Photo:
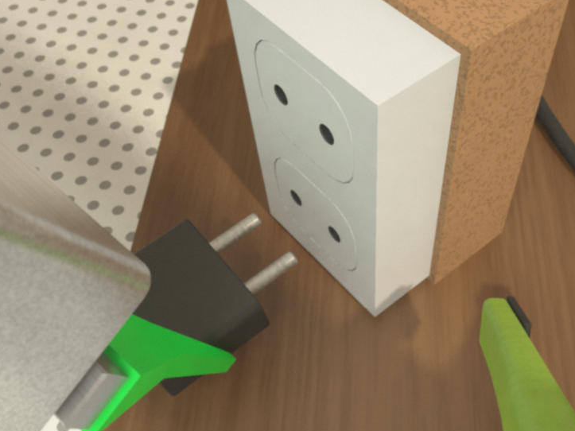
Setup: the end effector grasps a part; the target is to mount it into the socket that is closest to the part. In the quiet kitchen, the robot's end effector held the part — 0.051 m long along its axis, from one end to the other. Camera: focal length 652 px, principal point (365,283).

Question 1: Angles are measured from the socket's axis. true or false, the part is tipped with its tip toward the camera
true
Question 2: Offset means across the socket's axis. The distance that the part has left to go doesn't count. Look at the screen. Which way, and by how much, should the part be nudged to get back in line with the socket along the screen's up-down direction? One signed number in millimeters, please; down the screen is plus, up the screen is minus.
+1.3 mm
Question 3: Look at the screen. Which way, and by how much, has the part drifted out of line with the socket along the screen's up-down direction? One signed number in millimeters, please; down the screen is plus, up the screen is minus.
-1.3 mm
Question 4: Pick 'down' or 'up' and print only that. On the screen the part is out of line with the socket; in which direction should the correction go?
down
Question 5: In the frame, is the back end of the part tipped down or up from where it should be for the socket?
down
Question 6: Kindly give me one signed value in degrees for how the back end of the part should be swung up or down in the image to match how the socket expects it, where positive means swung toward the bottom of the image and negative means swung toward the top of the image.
-1.6°
